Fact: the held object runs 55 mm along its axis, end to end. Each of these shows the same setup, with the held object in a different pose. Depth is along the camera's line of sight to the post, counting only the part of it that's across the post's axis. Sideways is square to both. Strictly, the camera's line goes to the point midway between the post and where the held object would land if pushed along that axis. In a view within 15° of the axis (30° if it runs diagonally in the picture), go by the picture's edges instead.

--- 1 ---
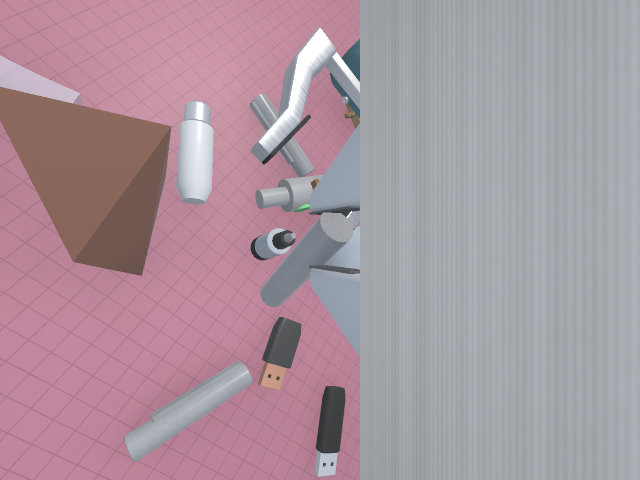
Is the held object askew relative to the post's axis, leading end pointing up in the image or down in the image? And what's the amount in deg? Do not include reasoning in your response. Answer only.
21 deg down

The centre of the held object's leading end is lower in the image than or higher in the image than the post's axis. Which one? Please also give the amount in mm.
24 mm lower

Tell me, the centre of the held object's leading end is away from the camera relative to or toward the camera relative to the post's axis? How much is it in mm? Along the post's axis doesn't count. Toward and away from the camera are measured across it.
18 mm toward
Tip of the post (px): x=293, y=235
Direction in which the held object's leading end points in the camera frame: [-0.47, 0.51, 0.72]

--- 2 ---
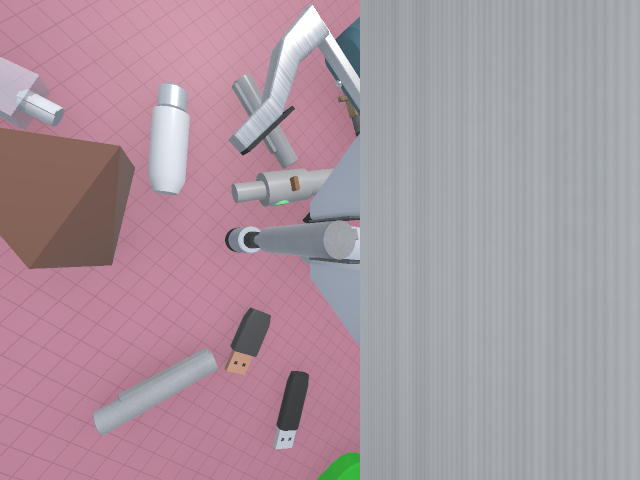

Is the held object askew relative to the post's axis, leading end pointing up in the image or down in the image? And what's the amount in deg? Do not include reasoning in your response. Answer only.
0 deg

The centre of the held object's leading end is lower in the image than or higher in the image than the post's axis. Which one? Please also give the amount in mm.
0 mm

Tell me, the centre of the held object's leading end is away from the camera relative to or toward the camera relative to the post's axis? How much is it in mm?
0 mm
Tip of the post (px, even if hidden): x=262, y=239
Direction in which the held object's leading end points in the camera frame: [-0.53, 0.00, 0.85]

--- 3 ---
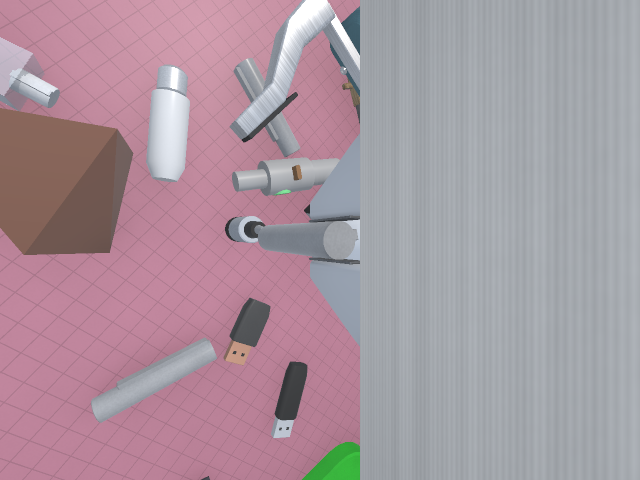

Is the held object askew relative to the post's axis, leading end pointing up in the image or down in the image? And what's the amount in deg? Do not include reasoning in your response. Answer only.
1 deg down

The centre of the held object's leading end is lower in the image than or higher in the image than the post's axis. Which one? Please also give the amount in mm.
4 mm lower

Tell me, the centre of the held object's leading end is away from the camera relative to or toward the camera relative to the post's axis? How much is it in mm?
1 mm away
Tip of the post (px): x=263, y=229
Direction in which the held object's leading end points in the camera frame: [-0.52, -0.02, 0.85]

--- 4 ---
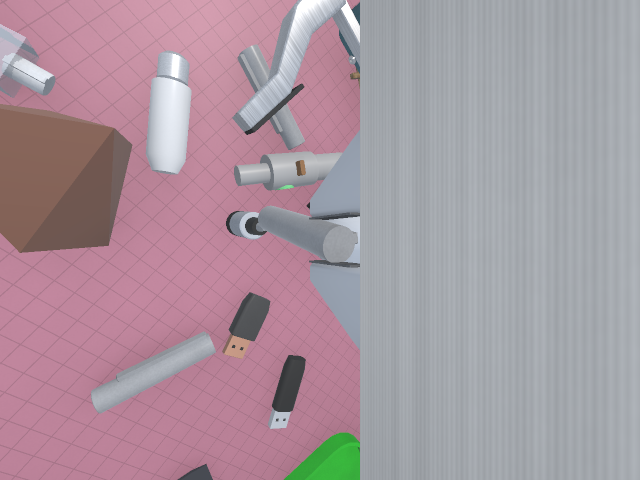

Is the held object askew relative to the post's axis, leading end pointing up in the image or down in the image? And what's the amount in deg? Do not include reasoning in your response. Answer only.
6 deg up

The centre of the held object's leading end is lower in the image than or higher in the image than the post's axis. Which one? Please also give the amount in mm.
5 mm higher

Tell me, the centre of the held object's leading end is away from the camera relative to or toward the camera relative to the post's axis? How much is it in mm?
1 mm away
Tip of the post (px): x=265, y=227
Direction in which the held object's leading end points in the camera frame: [-0.51, -0.20, 0.83]

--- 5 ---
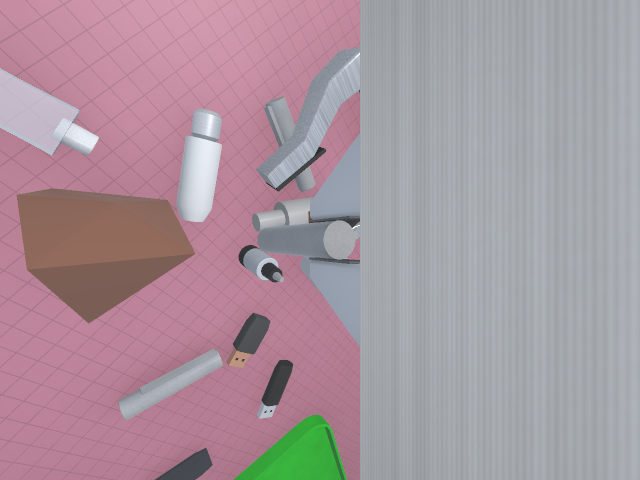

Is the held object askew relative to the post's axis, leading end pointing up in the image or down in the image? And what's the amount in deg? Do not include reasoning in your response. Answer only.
10 deg down

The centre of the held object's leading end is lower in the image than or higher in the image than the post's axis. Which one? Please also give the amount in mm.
13 mm higher

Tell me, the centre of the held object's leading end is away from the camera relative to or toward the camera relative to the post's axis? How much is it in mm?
28 mm toward
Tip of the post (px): x=281, y=279
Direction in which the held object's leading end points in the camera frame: [-0.53, 0.00, 0.85]

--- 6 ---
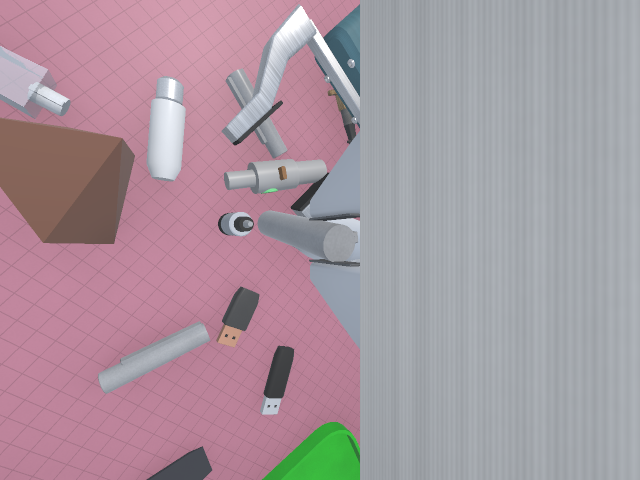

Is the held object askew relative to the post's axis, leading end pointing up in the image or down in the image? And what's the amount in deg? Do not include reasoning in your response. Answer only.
7 deg up

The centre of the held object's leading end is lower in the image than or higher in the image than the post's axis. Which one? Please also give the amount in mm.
0 mm

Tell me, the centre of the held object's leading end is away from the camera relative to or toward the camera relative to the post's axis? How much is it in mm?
0 mm
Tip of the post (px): x=250, y=224
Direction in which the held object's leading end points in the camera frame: [-0.52, -0.16, 0.84]

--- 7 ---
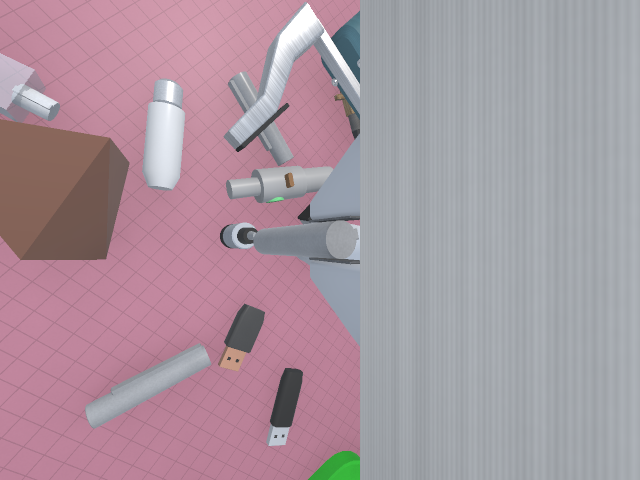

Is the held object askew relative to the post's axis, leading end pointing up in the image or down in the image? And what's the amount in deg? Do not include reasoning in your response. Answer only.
1 deg down

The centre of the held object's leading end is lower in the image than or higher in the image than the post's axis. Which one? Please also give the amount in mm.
3 mm lower

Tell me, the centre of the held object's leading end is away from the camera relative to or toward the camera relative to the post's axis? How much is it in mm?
1 mm away
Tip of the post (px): x=255, y=235
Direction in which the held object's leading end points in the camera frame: [-0.56, 0.01, 0.83]

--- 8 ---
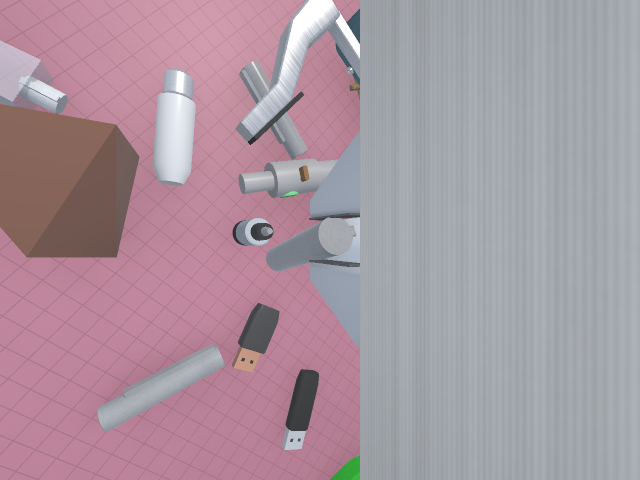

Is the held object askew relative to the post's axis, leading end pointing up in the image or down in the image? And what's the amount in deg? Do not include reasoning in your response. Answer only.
10 deg down

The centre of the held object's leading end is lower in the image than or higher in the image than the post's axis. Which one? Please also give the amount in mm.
13 mm lower

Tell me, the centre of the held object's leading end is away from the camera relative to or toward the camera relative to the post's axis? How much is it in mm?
4 mm away
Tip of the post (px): x=270, y=231
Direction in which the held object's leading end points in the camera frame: [-0.43, 0.18, 0.88]
